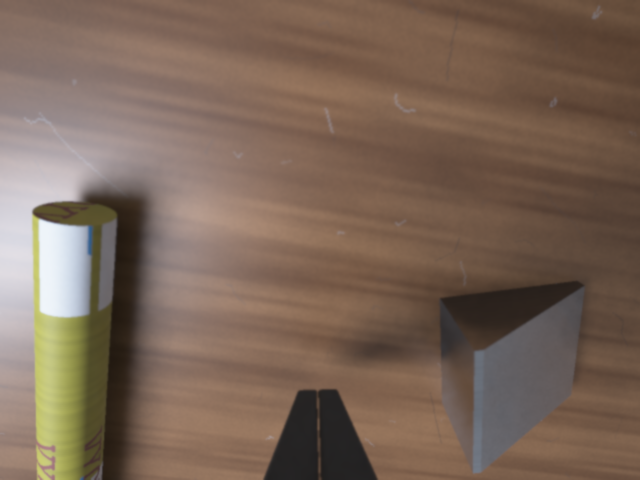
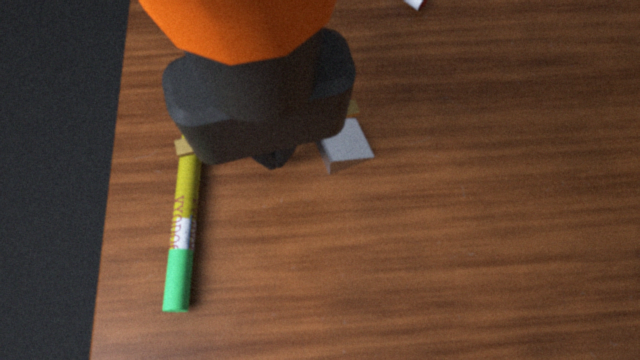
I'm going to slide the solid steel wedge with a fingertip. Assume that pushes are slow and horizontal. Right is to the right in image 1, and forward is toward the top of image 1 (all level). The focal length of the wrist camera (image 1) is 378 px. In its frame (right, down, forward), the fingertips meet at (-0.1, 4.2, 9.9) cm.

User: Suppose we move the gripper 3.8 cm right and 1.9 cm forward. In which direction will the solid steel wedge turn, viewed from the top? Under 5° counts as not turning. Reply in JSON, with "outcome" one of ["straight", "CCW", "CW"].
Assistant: {"outcome": "CW"}
